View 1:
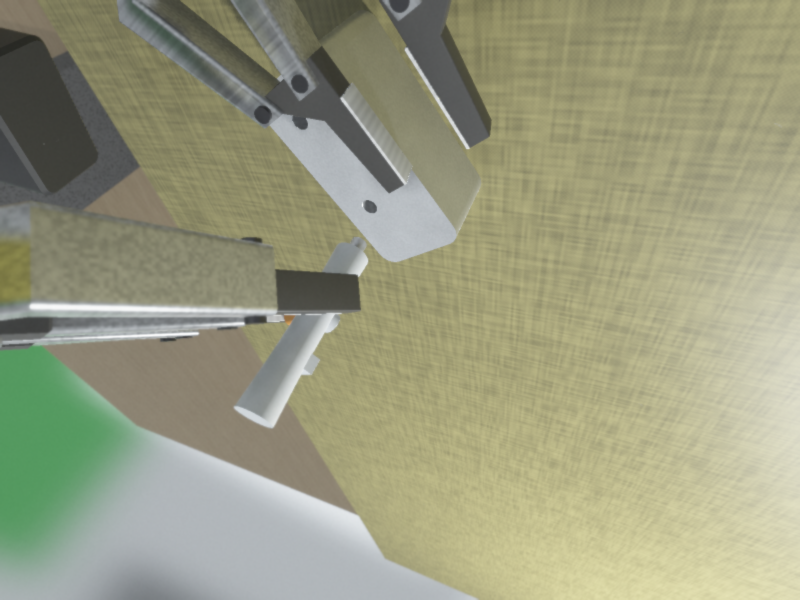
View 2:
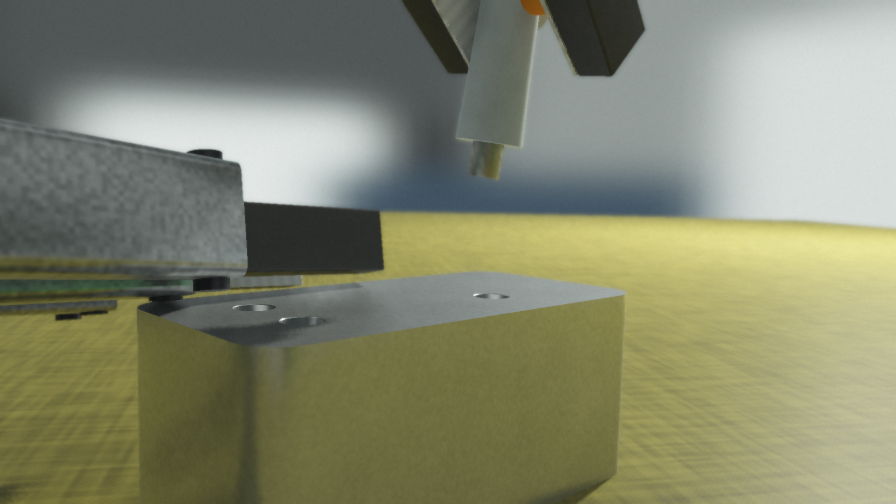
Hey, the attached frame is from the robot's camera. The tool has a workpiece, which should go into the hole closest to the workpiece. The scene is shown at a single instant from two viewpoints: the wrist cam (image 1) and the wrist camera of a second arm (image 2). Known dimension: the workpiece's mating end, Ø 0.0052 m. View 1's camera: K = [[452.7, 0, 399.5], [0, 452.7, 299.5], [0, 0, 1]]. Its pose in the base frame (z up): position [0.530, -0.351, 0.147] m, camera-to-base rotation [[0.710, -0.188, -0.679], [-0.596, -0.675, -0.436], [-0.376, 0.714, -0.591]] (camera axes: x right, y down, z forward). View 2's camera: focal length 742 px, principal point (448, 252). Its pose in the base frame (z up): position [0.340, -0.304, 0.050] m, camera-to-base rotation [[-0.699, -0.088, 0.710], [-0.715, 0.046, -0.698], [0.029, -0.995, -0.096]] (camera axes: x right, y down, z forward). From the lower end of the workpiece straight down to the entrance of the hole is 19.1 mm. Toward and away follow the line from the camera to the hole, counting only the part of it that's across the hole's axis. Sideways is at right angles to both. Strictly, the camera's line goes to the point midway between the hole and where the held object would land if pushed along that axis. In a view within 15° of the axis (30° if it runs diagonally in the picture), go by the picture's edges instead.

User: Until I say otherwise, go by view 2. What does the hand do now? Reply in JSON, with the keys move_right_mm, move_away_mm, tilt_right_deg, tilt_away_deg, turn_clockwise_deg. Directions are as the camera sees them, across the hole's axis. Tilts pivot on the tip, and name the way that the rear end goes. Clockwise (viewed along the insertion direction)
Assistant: {"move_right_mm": 2.0, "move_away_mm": -5.0, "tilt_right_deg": -7, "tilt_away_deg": 0, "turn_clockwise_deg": 0}
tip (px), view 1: (359, 242)
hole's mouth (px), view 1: (369, 206)
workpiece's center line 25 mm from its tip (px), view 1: (323, 302)
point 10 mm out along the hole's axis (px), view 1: (357, 224)
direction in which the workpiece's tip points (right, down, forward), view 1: [0.39, -0.78, 0.49]
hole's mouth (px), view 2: (491, 296)
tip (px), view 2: (483, 177)
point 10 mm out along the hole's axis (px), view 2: (493, 234)
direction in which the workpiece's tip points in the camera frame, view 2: [-0.15, 0.98, 0.10]
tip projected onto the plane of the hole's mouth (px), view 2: (479, 291)
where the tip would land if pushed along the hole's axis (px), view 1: (382, 207)
